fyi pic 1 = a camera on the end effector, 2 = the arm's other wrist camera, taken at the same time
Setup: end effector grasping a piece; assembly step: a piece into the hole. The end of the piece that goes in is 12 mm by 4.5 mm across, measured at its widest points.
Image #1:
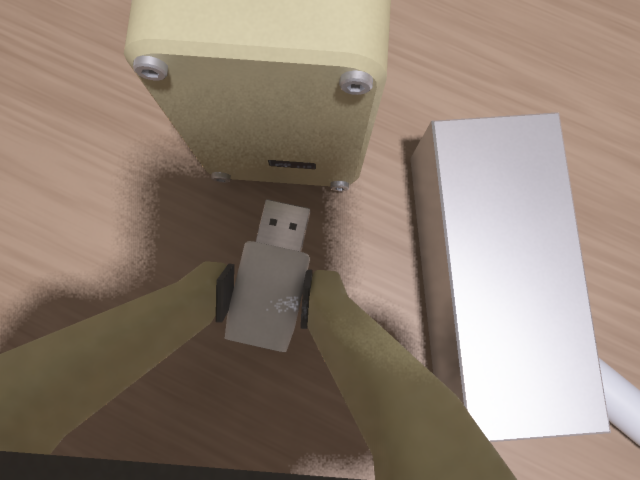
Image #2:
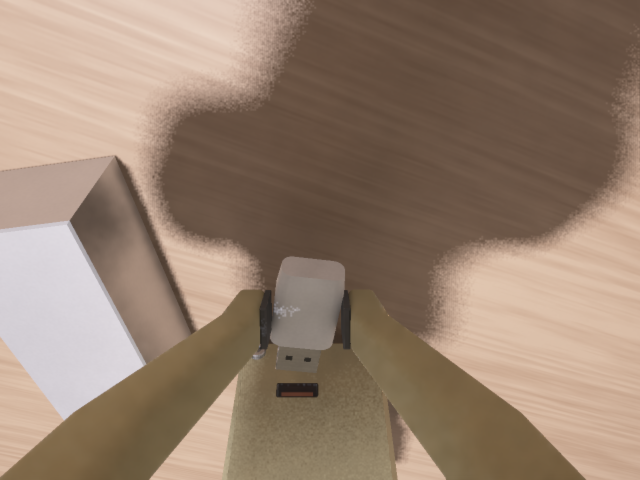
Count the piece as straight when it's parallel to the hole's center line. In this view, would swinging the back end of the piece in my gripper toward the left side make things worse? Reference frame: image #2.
No
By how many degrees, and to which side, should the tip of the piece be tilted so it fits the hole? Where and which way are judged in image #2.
8° to the right
